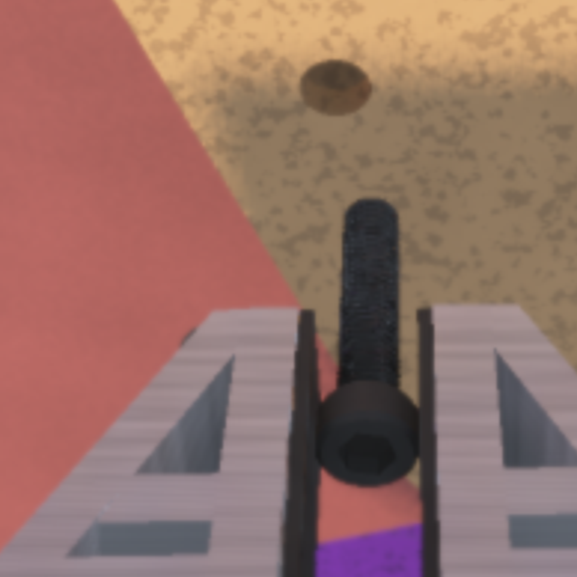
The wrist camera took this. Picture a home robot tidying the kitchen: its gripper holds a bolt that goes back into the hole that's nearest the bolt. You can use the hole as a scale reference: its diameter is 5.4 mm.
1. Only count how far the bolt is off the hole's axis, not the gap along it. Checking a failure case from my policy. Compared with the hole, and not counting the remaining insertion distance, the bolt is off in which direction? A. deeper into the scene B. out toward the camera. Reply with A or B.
B
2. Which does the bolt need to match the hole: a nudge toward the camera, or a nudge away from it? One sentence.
It needs a nudge away from the camera.
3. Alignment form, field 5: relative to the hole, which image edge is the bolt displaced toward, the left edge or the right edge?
Right edge
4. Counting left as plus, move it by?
2.8 mm
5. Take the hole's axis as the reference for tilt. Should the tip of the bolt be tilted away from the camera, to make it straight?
No
